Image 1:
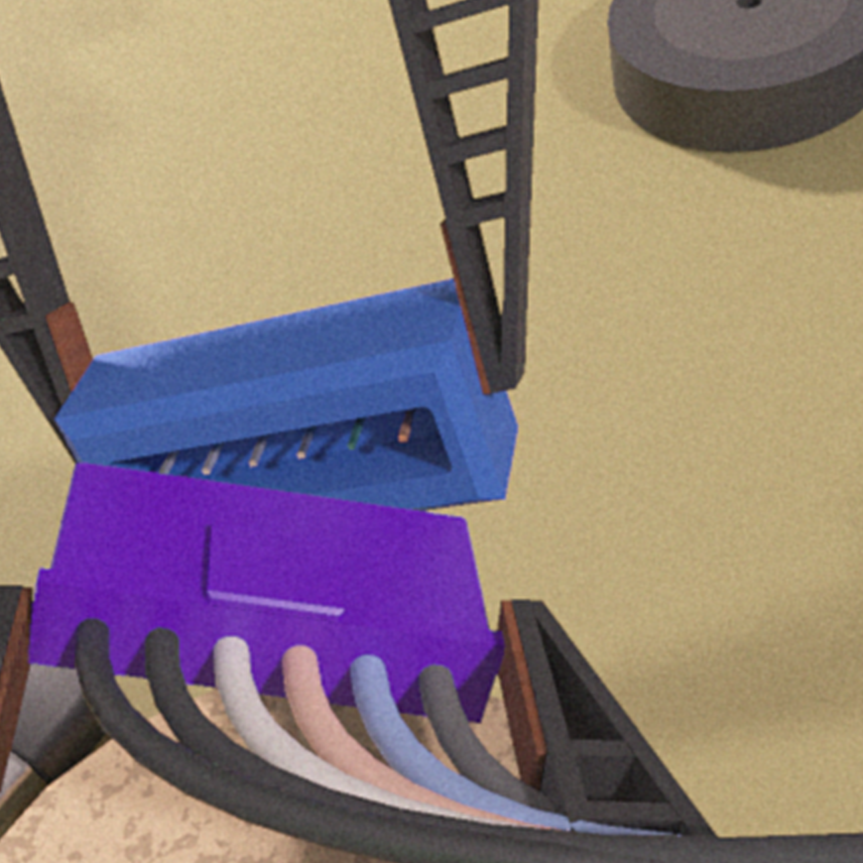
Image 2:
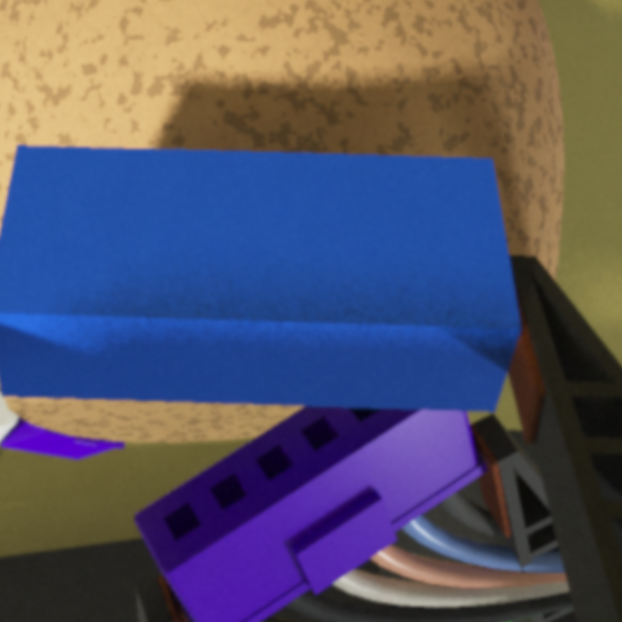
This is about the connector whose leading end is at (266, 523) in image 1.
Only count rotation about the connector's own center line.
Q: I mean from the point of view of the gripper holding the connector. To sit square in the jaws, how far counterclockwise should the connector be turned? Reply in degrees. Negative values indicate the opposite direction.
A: 8
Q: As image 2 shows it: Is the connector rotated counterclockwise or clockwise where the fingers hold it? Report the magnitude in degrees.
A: Counterclockwise, 8°
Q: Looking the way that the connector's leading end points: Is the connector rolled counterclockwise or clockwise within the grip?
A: Clockwise
